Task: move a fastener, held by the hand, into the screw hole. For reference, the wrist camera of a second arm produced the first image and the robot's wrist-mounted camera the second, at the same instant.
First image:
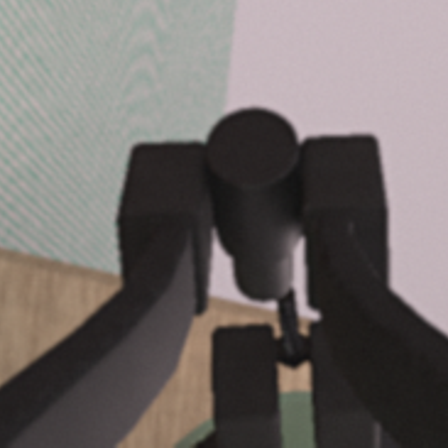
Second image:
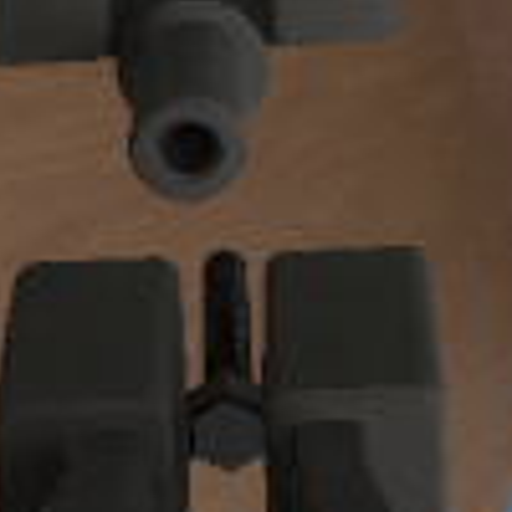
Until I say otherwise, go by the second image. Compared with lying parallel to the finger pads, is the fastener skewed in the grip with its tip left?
Yes

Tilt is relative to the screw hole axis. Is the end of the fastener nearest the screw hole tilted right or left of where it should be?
left

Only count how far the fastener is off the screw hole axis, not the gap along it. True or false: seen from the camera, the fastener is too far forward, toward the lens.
False

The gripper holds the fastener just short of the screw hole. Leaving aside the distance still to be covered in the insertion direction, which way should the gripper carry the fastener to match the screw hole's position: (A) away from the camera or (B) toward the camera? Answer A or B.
B

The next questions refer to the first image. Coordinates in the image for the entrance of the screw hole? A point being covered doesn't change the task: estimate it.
(263, 275)

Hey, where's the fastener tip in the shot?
(285, 292)

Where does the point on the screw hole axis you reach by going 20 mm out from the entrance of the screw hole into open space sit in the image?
(270, 347)

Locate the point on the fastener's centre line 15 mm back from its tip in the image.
(291, 343)

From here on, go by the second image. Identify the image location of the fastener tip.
(225, 268)

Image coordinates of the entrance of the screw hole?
(187, 151)

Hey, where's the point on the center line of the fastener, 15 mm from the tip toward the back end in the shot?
(228, 403)

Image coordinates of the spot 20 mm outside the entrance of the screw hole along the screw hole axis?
(177, 313)

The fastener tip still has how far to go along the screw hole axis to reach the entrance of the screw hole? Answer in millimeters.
10.3 mm

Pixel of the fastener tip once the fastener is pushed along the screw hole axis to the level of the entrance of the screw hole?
(227, 188)

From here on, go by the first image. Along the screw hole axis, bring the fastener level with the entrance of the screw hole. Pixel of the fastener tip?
(282, 254)
